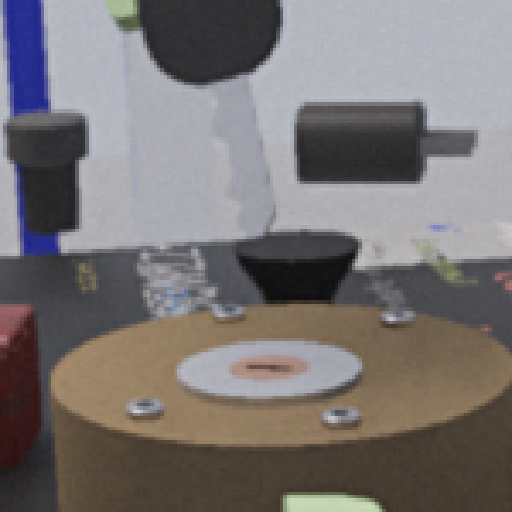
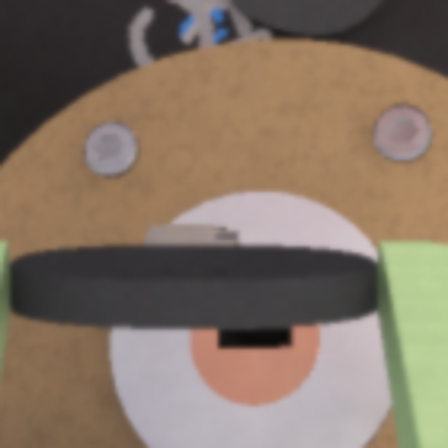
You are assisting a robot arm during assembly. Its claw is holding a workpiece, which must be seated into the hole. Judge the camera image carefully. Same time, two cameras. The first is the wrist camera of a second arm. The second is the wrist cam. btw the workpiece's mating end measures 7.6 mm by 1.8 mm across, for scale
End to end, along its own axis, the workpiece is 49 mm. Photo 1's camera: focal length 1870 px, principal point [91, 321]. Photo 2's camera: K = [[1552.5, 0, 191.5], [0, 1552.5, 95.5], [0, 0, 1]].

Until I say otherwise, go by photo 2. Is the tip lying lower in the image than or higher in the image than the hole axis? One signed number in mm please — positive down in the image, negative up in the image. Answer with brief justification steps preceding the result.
Tip at [193, 234], hole at [254, 338]
Gap along the axis ≈ 24.2 mm
Pushed straight in, it lands at [250, 280]
Its miss has a component of 57.9 px up in the image
Scale that way ≈ 9.69 px/mm
Offset = 57.9 / 9.69 = 6.0 mm
Answer: -6.0
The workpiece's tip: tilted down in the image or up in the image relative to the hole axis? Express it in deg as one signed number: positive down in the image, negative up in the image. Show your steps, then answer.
Tip at [193, 234]
30 mm back along its center line: [193, 269]
If it were straight, that would be at [89, 149]
The difference has a component of 119.0 px down in the image
At about 13.9 px/mm, that's 119.0 / 13.9 = 8.6 mm
Its rear end leans asin(8.6 / 30) = 17° that way, so its tip points up in the image
Answer: -17
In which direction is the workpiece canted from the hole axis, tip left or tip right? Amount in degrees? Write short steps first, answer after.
Tip at [193, 234]
30 mm back along its center line: [193, 269]
If it were straight, that would be at [89, 149]
The difference has a component of 97.2 px right
At about 13.68 px/mm, that's 97.2 / 13.68 = 7.1 mm
Its rear end leans asin(7.1 / 30) = 14° that way, so its tip points left
Answer: Left, 14°
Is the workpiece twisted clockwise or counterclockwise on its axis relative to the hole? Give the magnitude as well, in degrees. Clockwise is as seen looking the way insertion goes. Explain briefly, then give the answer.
Across its tip, its midline runs from [180, 234] to [205, 234]
Matched to the hole, that would run from [180, 234] to [205, 233]
So it's rolled about 1° clockwise
Answer: Clockwise, 1°
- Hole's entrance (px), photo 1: [268, 367]
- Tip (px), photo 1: [257, 236]
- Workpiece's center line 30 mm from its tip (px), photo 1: [219, 57]
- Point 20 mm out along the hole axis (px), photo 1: [264, 252]
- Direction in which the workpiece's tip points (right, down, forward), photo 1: [0.20, 0.98, -0.08]
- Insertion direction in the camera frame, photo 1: [0.06, 0.96, 0.27]
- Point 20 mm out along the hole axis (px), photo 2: [208, 308]
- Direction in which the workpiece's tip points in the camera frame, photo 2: [0.00, 0.01, 1.00]
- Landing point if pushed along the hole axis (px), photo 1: [263, 378]
